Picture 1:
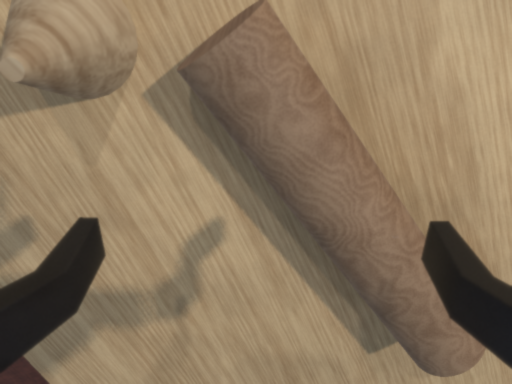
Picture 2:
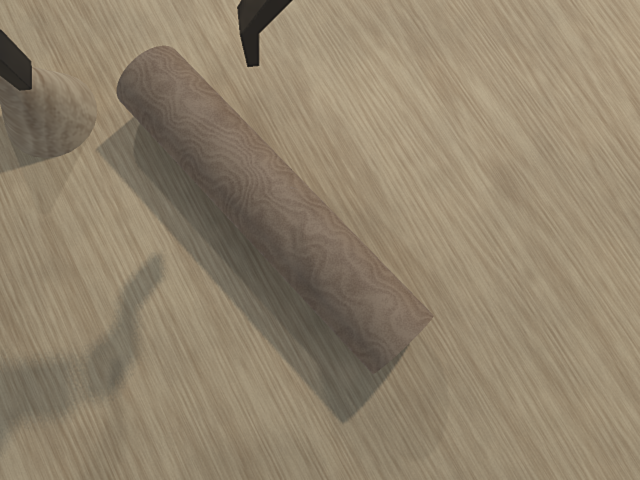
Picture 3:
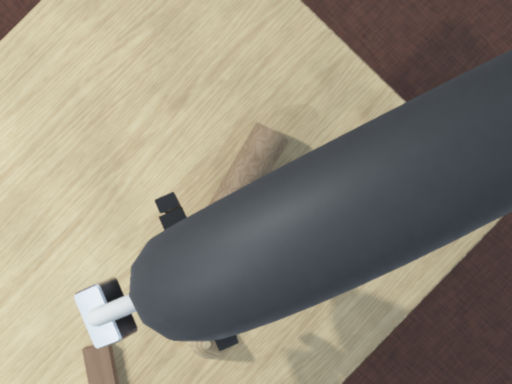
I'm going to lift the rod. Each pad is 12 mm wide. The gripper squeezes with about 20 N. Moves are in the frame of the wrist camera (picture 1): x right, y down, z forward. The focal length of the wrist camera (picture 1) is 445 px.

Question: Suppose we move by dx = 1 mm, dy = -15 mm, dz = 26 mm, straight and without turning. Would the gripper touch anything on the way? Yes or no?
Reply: No

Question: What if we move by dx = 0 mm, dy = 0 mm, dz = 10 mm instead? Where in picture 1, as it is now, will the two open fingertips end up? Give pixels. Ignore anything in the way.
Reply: (114, 233) and (411, 237)

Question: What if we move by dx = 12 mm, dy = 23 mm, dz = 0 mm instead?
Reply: (151, 329) and (474, 334)

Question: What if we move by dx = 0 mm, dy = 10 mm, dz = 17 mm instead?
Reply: (122, 267) and (403, 271)

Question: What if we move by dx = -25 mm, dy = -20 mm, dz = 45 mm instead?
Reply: (76, 167) and (306, 169)
